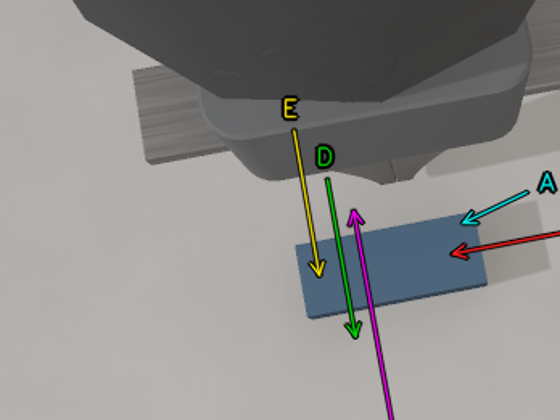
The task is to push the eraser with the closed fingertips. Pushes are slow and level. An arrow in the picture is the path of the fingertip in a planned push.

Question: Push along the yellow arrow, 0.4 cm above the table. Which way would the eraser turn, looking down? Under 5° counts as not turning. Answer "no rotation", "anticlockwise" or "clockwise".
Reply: anticlockwise
